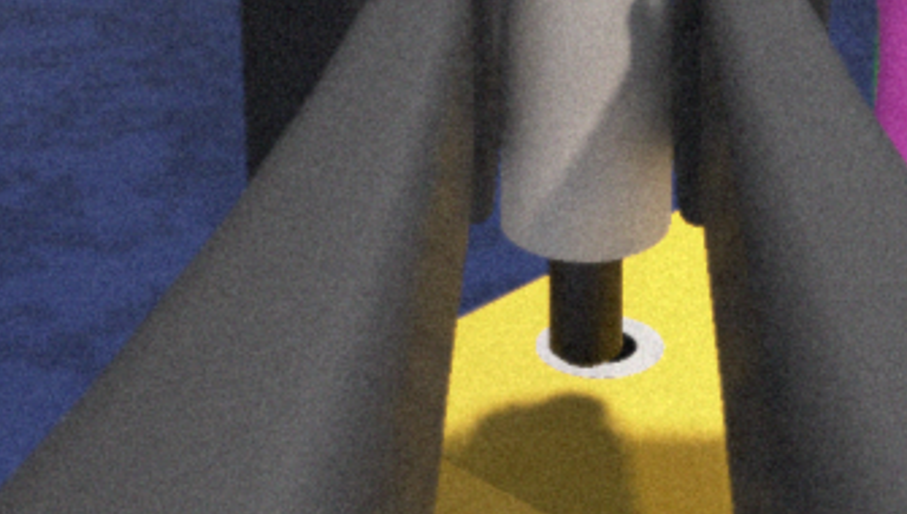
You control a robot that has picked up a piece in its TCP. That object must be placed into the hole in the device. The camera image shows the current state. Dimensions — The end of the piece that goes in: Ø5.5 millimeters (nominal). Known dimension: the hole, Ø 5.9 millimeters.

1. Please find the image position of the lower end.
(585, 354)
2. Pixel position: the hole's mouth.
(599, 346)
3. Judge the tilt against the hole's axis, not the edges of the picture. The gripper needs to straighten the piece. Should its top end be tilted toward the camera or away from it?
away
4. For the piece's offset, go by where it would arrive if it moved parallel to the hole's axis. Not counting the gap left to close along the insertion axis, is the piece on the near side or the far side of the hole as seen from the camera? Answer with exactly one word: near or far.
near
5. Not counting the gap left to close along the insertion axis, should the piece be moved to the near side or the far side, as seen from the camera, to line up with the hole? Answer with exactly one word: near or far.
far
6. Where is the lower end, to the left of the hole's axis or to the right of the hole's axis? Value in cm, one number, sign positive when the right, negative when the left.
-0.11
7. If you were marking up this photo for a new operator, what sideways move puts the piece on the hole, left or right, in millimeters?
Right, 1.1 mm
